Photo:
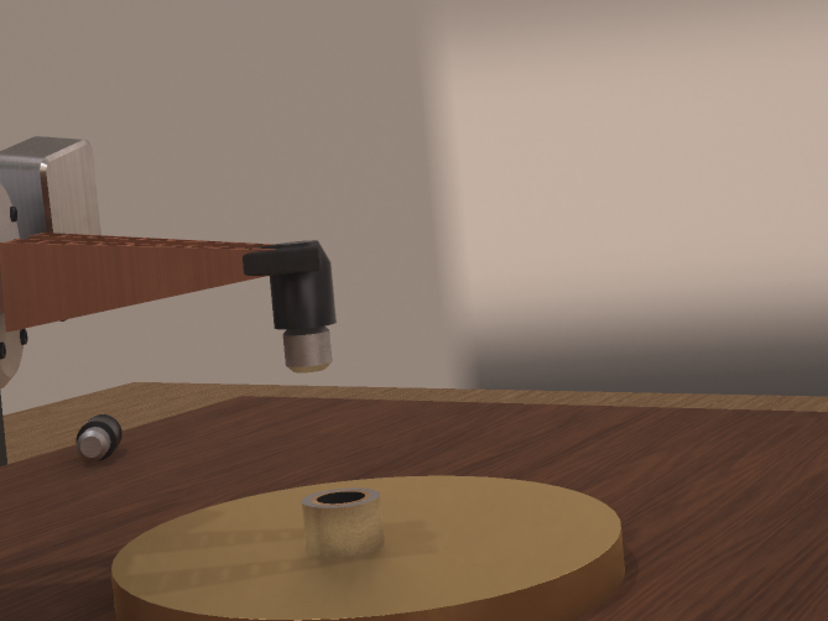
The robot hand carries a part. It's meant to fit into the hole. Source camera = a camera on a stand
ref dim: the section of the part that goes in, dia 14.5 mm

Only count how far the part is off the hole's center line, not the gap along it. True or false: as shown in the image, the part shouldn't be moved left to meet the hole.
True
